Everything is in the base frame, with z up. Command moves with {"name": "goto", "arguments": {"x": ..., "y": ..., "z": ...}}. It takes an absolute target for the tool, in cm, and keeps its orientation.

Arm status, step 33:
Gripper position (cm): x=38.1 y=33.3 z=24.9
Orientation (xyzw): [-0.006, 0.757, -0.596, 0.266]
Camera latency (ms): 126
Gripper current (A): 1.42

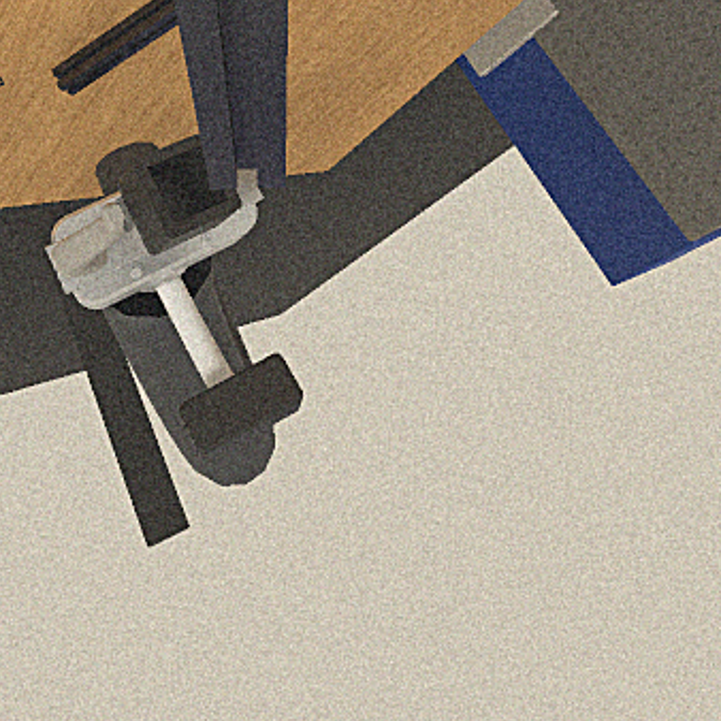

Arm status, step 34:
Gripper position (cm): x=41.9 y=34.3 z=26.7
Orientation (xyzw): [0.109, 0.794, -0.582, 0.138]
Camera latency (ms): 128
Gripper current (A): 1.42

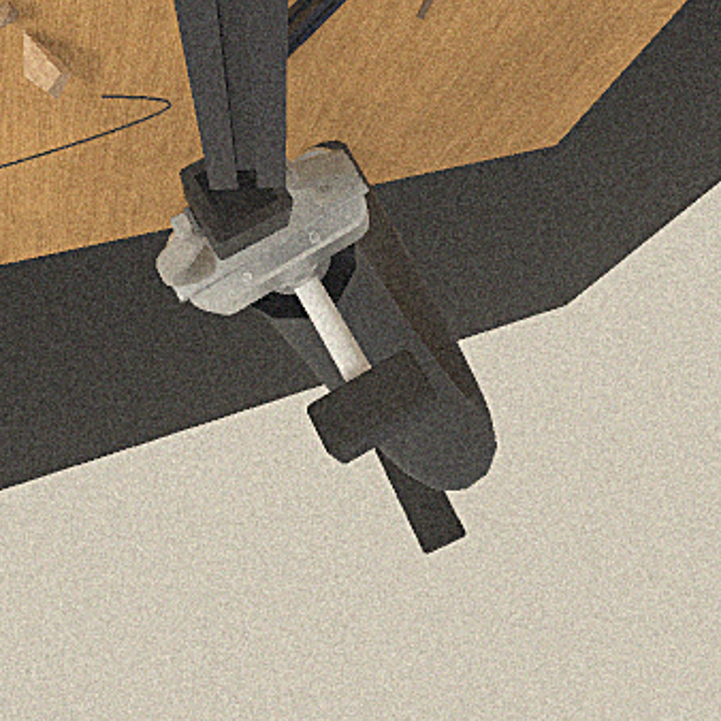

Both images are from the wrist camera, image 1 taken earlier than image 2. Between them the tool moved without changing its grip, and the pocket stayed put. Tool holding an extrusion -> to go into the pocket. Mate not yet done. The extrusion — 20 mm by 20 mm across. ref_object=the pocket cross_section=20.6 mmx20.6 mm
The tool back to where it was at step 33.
{"name": "goto", "arguments": {"x": 38.1, "y": 33.3, "z": 24.9}}
